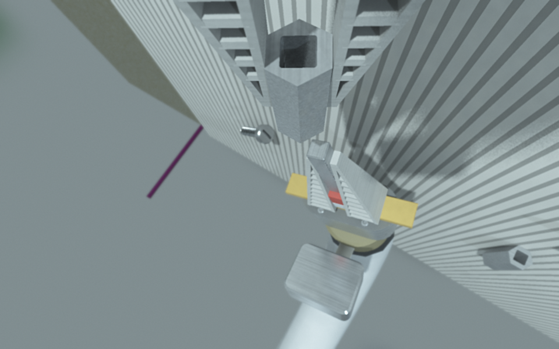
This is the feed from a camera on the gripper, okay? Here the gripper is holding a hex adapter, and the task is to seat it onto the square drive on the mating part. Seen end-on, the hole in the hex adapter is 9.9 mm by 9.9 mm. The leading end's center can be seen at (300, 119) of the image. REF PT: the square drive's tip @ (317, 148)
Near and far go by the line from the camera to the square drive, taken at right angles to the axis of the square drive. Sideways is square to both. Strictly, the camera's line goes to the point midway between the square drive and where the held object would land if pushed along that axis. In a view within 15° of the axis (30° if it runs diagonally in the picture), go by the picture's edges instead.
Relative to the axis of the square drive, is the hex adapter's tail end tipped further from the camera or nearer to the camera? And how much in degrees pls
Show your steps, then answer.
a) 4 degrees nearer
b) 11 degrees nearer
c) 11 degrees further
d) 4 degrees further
Leading end at (300, 119)
30 mm back along its center line: (299, 77)
If it were straight, that would be at (274, 72)
The difference has a component of 14.8 px nearer to the camera
At about 2.5 px/mm, that's 14.8 / 2.5 = 5.9 mm
Its tail end leans asin(5.9 / 30) = 11° that way, so its leading end points further from the camera
Answer: b
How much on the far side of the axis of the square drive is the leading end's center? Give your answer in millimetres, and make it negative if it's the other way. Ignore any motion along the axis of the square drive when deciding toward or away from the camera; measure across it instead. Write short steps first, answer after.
Leading end at (300, 119), square drive at (317, 148)
Gap along the axis ≈ 29.1 mm
Pushed straight on, it lands at (317, 148)
Its miss has a component of 0.1 px nearer to the camera
Scale that way ≈ 1.84 px/mm
Offset = 0.1 / 1.84 = 0.1 mm
Answer: -0.1
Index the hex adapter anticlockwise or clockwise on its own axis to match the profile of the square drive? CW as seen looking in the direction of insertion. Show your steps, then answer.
Across its leading end, its midline runs from (278, 119) to (323, 119)
Matched to the square drive, that would run from (279, 113) to (322, 125)
So it's rolled about 17° anticlockwise
Answer: Clockwise
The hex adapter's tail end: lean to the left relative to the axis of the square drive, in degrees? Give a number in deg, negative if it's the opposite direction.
-11
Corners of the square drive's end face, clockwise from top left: (312, 139), (328, 142), (323, 158), (307, 154)
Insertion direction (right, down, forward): [0.34, 0.33, 0.88]
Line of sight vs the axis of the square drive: 28 degrees
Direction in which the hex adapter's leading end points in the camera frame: [0.08, 0.25, 0.96]
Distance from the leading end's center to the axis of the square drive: 0.1 mm
